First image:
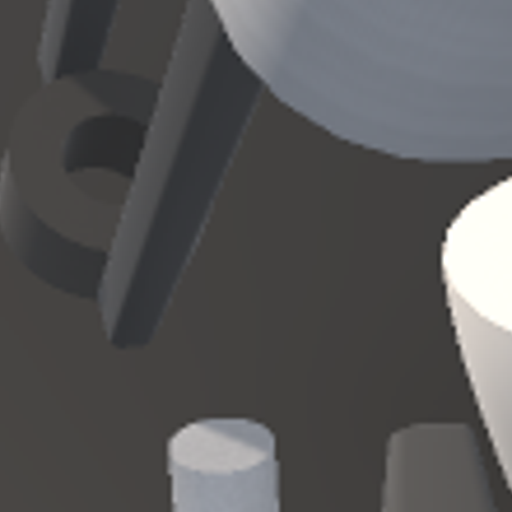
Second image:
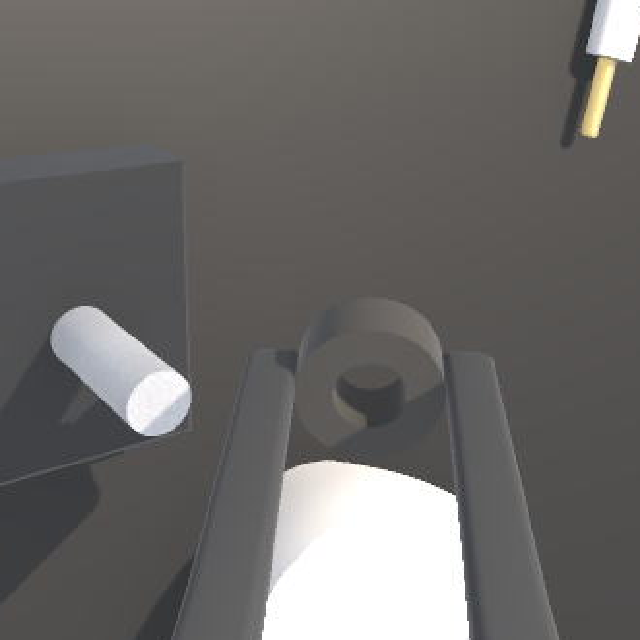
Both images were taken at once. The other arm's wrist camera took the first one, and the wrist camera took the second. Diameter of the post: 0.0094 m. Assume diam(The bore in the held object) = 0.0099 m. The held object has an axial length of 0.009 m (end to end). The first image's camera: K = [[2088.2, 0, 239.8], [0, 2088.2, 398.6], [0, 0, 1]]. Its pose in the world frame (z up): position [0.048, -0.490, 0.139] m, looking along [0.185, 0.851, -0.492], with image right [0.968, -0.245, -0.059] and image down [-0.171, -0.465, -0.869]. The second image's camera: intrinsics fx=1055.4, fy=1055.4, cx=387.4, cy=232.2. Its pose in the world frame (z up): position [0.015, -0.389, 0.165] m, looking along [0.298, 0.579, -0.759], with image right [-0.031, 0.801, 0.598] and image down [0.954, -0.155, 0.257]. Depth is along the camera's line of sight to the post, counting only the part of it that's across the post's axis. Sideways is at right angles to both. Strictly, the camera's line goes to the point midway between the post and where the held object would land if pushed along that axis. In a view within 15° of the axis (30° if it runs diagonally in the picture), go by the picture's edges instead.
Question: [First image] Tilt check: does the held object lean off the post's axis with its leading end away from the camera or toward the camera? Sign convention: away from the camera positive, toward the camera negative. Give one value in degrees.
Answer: 35
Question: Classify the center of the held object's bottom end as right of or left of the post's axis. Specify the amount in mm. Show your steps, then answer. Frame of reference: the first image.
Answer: Leading end at (99, 211), post at (221, 444)
Gap along the axis ≈ 12.4 mm
Pushed straight on, it lands at (110, 326)
Its miss has a component of 99.6 px left
Scale that way ≈ 10.69 px/mm
Offset = 99.6 / 10.69 = 9.3 mm
Final answer: Left, 9.3 mm
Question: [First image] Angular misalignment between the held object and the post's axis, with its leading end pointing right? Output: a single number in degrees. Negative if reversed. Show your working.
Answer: Leading end at (99, 211)
10 mm back along its center line: (117, 154)
If it were straight, that would be at (89, 113)
The difference has a component of 24.8 px right
At about 10.83 px/mm, that's 24.8 / 10.83 = 2.3 mm
Its back end leans asin(2.3 / 10) = 13° that way, so its leading end points left
Final answer: -13
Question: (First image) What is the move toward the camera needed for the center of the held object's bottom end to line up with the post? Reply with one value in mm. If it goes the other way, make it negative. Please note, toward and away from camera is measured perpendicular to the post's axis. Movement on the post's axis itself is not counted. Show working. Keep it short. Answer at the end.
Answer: The first image: leading end at (99, 211), post at (221, 444)
The second image: leading end at (370, 359), post at (159, 403)
Let g be the gap along the axis, d the offset away from the first image's camera, and s the offset to the right in the first image
s ≈ -9.3 mm
In the first image it looks 23.1 mm out along the axis: 0.86 g + 0.51 d + 0.01 s = 23.1
In the second image it looks -23.2 mm across the axis (down is positive): -0.65 d + 0.76 s = -23.2
Solving: g = 12.3 mm, d = 24.8 mm
Final answer: 24.8
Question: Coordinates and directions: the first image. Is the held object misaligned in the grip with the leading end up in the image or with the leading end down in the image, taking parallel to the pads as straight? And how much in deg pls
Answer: 0°
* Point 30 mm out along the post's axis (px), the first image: (198, 128)
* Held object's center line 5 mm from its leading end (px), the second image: (370, 378)
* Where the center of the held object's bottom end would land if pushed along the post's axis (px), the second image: (321, 329)
